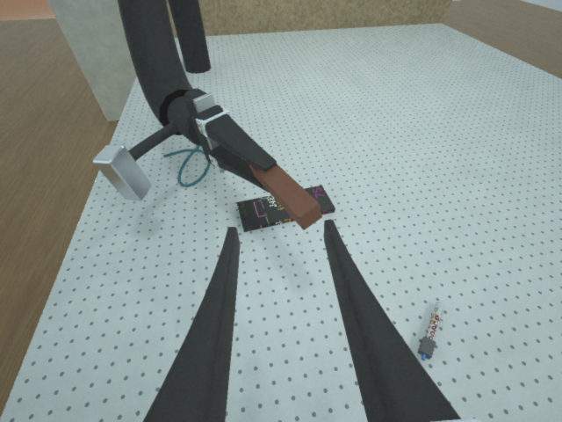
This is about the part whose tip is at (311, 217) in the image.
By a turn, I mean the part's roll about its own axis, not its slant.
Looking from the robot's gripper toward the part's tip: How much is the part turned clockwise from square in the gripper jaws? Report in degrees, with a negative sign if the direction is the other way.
+10
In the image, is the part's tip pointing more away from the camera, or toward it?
toward
